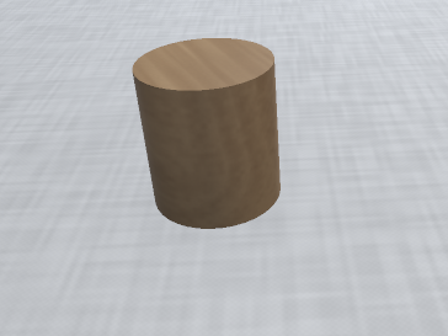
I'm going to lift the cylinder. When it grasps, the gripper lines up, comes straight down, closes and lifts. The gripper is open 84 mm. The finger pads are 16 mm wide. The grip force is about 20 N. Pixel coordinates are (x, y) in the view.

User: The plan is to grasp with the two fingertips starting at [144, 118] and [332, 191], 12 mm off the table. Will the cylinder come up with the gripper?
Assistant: Yes.
